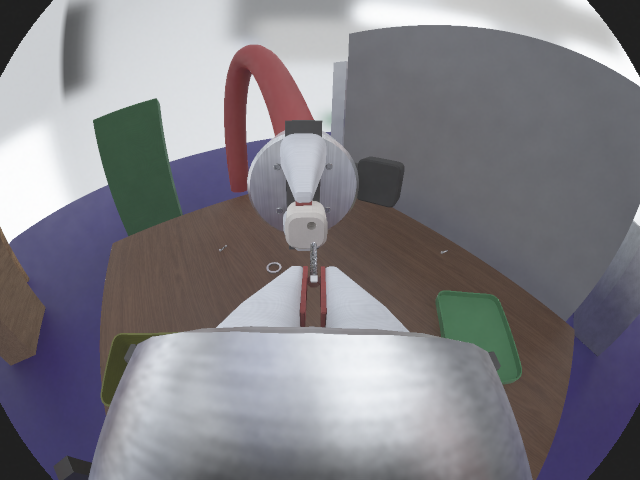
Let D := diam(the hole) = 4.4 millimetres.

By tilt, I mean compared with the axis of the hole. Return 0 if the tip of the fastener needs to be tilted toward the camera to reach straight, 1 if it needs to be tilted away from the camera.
1
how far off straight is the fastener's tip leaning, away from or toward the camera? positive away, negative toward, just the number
-17°
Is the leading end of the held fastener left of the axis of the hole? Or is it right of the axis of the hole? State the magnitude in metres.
right, 0.0002 m
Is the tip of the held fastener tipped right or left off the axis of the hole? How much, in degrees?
right, 4°
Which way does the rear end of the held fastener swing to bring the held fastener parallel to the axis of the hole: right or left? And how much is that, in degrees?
right, 4°
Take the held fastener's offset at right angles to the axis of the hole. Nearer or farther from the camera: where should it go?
nearer
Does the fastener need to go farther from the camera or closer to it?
Closer to the camera, by 4.0 mm.
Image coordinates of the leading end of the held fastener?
(313, 244)
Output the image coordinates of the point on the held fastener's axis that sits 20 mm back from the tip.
(313, 284)
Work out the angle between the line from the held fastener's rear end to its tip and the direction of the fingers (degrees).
17°
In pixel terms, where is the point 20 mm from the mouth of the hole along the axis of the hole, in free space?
(313, 250)
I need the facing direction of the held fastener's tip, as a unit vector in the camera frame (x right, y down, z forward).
[-0.02, -0.76, 0.65]
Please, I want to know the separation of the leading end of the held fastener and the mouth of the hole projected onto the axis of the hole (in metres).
0.0098 m
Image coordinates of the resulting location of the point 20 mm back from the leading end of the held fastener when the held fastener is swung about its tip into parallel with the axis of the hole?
(316, 274)
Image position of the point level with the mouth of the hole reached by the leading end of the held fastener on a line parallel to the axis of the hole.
(312, 233)
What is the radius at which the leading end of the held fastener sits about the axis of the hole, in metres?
0.0040 m
